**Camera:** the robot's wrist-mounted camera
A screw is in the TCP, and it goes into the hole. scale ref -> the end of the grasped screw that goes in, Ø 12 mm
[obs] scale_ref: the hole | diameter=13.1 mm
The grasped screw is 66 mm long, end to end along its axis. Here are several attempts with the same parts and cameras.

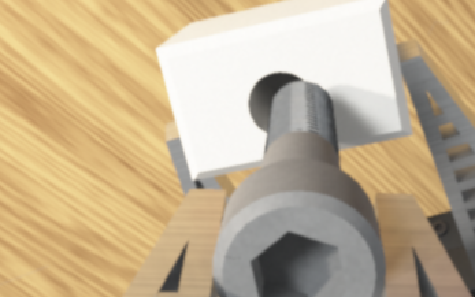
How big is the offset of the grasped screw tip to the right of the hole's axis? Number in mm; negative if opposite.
+4
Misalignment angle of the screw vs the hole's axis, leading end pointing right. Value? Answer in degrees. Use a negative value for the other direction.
-1
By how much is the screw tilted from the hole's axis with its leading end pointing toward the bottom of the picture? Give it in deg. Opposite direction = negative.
-2
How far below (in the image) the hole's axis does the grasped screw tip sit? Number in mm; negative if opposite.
0
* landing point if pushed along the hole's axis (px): (303, 103)
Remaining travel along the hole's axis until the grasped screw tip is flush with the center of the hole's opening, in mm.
Unclear when looking along the axis: probably 0 to 15 mm. A side view would settle it.

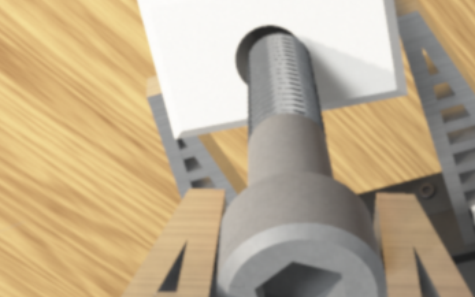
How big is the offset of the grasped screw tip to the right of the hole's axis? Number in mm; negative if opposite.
+2
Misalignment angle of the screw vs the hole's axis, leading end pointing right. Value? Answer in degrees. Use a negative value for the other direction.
-4
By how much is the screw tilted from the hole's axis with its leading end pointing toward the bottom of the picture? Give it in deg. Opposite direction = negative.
-9
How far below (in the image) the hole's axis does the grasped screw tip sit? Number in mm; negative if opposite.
0
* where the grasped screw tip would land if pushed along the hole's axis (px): (279, 61)
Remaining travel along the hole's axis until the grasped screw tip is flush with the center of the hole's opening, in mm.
Unclear when looking along the axis: probably 0 to 10 mm. A side view would settle it.

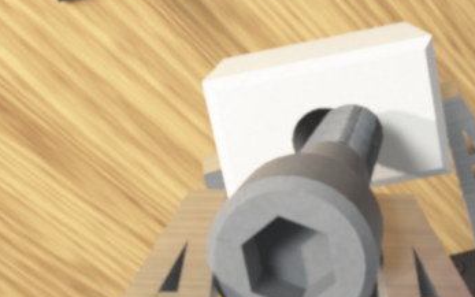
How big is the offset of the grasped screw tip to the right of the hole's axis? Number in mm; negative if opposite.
+5
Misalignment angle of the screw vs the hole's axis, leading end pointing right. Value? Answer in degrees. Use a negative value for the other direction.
+9
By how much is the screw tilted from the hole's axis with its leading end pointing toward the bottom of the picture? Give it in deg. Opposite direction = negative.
0
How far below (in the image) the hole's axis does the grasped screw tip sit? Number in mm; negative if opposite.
-3
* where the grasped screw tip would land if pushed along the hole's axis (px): (349, 126)
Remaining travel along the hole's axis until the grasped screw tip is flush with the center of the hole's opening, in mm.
Unclear when looking along the axis: probably 0 to 16 mm. A side view would settle it.

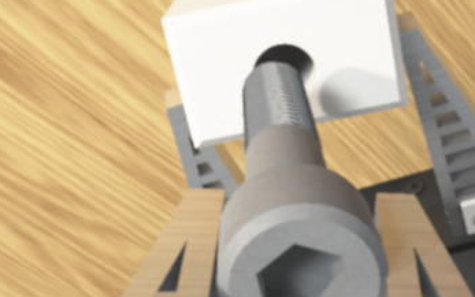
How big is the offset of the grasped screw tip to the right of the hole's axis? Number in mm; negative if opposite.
-2
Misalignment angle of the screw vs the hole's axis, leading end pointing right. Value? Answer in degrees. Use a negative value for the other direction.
-3
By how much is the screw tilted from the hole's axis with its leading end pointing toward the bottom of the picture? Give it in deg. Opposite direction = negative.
-2
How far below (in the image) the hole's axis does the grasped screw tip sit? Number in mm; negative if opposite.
0
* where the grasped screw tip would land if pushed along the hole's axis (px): (272, 74)
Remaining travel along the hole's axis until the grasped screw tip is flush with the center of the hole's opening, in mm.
Unclear when looking along the axis: probably 5 to 21 mm. A side view would settle it.

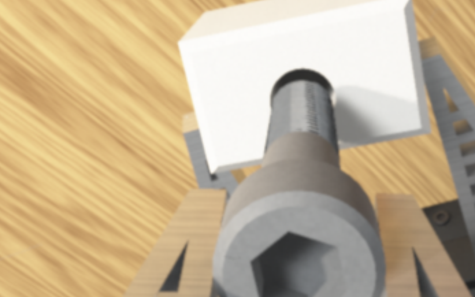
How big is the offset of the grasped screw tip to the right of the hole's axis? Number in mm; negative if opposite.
0
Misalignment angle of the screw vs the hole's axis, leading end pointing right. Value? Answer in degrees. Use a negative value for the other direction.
0
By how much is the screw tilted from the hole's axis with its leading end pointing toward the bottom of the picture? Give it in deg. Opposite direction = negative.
0
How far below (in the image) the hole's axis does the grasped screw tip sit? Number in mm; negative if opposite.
0
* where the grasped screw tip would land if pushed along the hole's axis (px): (302, 100)
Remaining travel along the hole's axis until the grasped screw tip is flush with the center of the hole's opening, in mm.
Unclear when looking along the axis: probably 0 to 16 mm. A side view would settle it.

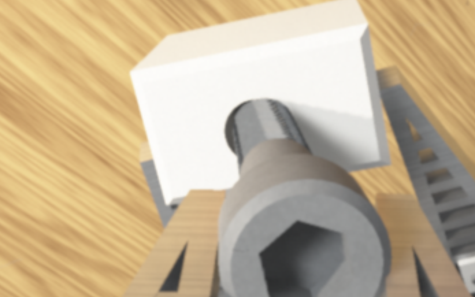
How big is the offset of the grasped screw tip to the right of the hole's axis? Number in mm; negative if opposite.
+1
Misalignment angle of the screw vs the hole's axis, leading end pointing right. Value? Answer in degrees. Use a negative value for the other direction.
-6
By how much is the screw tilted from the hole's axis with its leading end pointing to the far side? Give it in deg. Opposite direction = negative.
+5
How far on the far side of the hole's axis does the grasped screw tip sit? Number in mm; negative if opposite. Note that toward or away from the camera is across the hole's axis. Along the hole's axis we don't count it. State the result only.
-1
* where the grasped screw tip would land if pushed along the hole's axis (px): (263, 125)
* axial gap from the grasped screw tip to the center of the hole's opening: 1 mm
